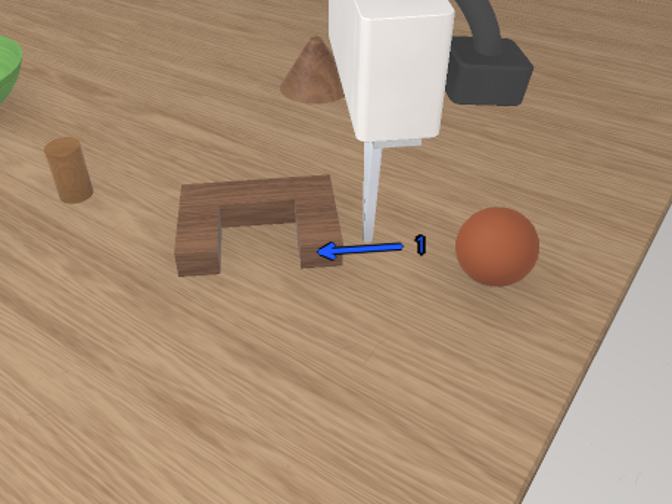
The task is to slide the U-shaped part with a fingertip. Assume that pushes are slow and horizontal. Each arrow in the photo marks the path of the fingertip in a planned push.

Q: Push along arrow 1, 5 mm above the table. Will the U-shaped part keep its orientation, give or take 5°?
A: No.
